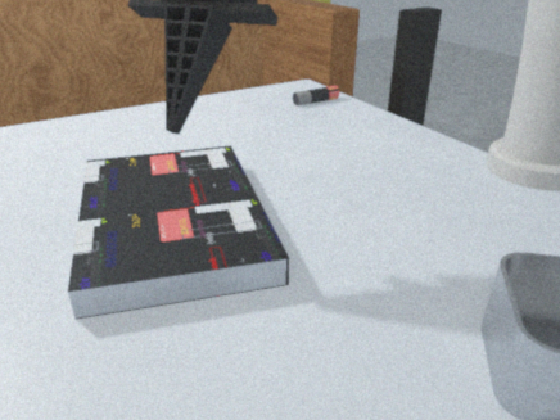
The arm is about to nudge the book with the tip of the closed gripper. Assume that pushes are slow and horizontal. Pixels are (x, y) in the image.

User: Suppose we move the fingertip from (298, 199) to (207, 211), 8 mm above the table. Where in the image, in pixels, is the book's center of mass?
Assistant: (171, 212)

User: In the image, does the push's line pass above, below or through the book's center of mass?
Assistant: Through it

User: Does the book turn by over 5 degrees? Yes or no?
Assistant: No
